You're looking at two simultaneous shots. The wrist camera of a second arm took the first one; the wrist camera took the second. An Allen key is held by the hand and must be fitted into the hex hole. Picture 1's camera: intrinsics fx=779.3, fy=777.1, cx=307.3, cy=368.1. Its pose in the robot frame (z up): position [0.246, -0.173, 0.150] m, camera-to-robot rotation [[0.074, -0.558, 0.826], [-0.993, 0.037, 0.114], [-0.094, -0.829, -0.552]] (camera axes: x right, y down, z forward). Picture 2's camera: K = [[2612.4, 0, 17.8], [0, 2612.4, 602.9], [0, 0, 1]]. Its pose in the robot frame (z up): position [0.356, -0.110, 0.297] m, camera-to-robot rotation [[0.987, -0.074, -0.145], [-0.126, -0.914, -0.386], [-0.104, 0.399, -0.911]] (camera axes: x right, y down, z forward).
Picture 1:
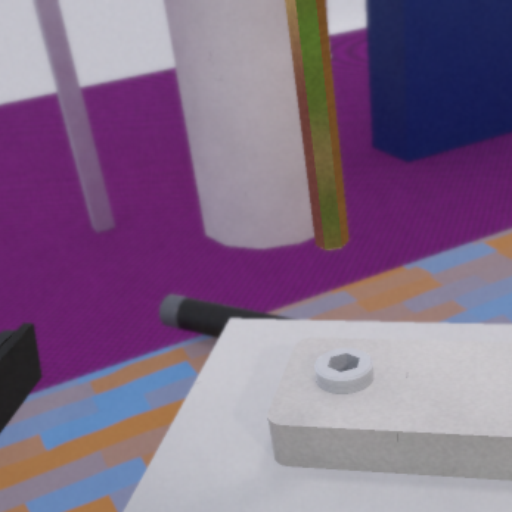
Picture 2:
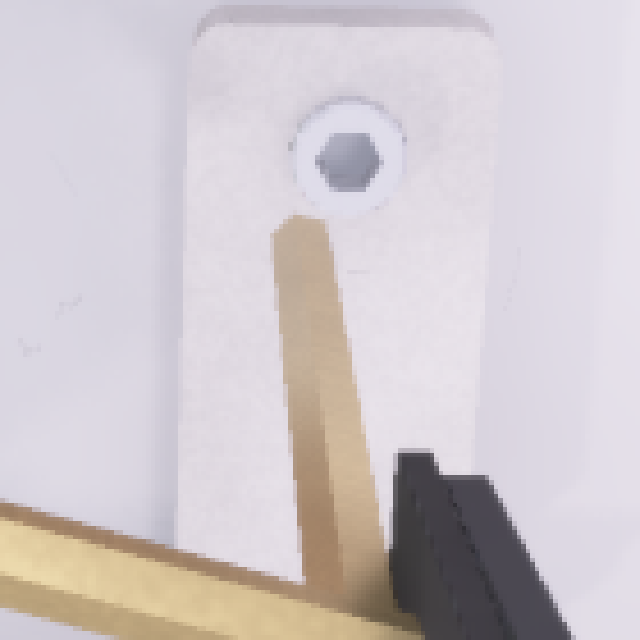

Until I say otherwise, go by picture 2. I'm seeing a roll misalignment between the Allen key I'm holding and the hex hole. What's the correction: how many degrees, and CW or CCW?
15° CCW
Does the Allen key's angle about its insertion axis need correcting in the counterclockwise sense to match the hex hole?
Yes.
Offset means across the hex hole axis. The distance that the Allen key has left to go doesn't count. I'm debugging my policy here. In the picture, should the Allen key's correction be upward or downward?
Upward
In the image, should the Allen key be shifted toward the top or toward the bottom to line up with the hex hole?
Toward the top
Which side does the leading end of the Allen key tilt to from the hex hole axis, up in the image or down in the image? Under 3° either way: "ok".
ok
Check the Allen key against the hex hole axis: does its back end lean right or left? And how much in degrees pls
2° right
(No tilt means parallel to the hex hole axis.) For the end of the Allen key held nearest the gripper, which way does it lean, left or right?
right
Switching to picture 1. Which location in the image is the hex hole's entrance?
[343, 362]
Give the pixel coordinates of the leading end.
[332, 244]
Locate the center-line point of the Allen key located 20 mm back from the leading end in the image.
[316, 104]
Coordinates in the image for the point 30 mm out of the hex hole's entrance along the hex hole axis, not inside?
[329, 190]
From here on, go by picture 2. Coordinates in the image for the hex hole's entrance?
[349, 162]
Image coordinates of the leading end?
[301, 243]
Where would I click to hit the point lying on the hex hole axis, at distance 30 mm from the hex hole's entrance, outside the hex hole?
[353, 261]
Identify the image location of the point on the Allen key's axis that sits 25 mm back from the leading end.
[314, 332]
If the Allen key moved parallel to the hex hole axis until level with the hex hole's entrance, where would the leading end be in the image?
[303, 168]
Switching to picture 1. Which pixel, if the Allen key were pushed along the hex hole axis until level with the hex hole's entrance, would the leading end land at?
[343, 375]
